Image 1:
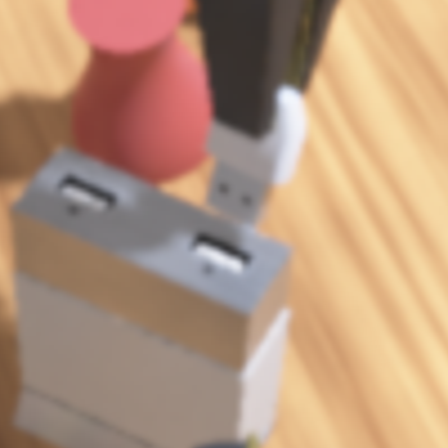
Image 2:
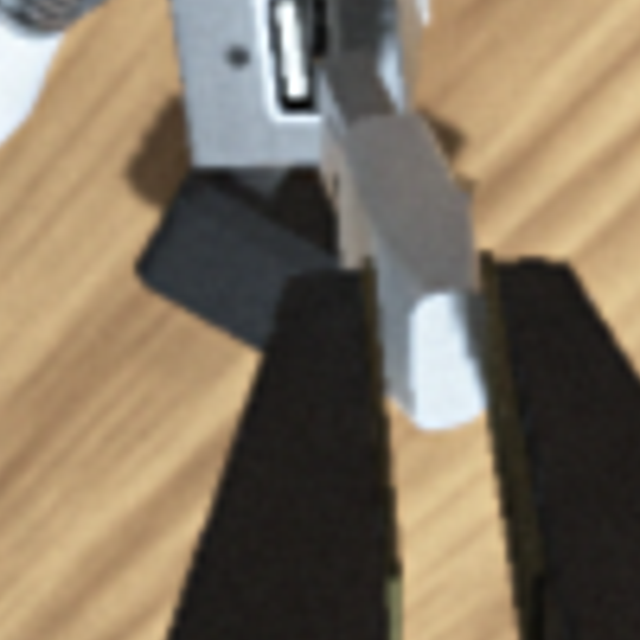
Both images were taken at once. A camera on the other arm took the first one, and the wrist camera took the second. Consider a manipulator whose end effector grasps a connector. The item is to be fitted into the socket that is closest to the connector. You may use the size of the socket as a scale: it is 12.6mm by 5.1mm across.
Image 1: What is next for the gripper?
Tilt the connector's rear end 8.8° left and 16.5° to the near side, pivoting on its tip. Twist it 3.1° counterclockwise, as seen from its rear end. Shift the connector 2.0 mm left and 3.9 mm to the near side. Then slide it straight in.
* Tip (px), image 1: [234, 213]
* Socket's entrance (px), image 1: [221, 251]
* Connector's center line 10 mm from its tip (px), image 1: [245, 172]
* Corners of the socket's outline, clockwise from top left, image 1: [199, 230], [255, 255], [243, 273], [187, 248]
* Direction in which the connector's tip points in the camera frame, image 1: [-0.28, 0.83, 0.49]
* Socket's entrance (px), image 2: [300, 55]
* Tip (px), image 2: [344, 110]
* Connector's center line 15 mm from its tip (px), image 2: [393, 227]
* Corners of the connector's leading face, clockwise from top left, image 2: [315, 55], [370, 46], [373, 163], [320, 173]
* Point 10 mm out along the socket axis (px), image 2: [288, 127]
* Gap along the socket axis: 7.7 mm
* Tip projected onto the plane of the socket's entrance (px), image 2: [352, 55]
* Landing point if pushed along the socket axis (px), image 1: [232, 237]
